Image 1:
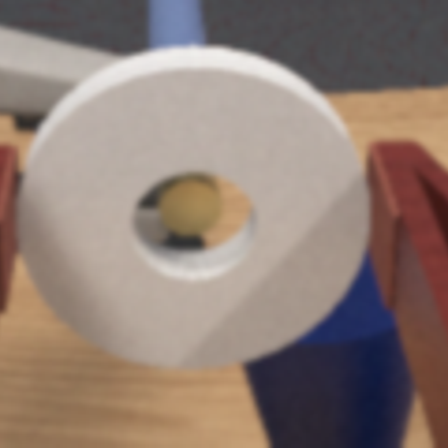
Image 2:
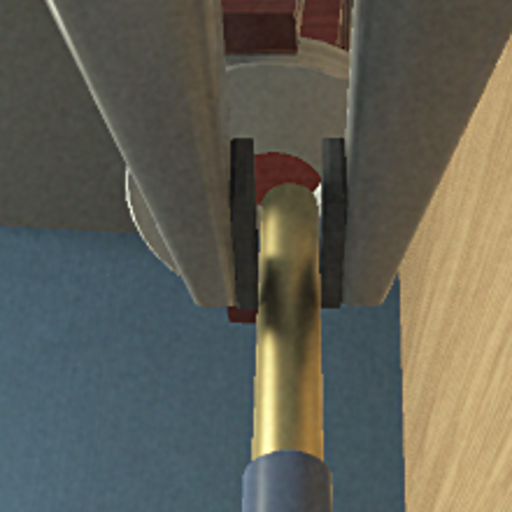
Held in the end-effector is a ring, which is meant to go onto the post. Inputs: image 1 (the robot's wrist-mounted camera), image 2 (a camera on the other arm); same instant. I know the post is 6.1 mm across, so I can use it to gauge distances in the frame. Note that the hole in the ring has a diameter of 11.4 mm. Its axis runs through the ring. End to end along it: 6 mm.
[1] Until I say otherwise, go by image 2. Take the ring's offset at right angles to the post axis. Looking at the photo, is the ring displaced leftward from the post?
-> Yes
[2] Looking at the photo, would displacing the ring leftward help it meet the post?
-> No
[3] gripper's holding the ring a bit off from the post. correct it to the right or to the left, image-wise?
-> to the right
